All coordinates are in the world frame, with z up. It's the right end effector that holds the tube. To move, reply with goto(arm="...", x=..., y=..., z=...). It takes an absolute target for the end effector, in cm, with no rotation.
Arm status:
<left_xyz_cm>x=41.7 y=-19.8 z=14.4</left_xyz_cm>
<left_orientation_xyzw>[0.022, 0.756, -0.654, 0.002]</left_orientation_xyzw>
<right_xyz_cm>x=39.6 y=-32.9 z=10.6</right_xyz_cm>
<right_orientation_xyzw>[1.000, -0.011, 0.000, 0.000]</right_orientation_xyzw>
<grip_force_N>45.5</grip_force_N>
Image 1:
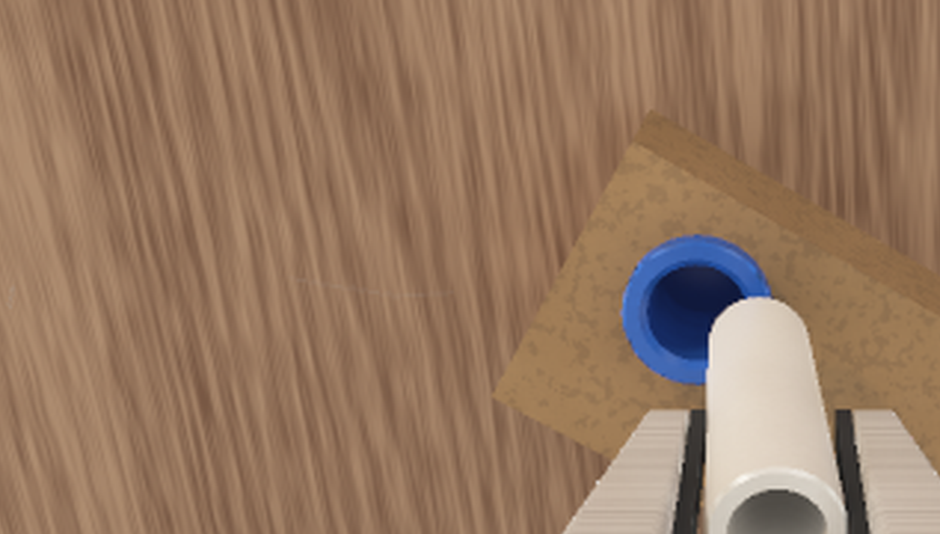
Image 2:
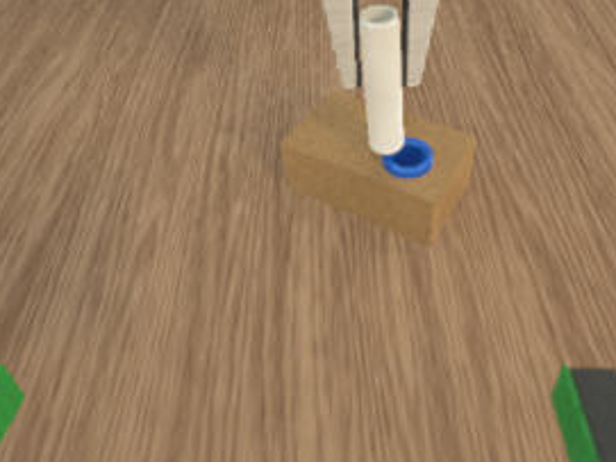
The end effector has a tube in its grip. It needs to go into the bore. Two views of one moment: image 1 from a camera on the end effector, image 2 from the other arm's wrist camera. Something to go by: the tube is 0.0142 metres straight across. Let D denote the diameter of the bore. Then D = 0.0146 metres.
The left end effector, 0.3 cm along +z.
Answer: goto(arm="left", x=41.7, y=-19.8, z=14.7)
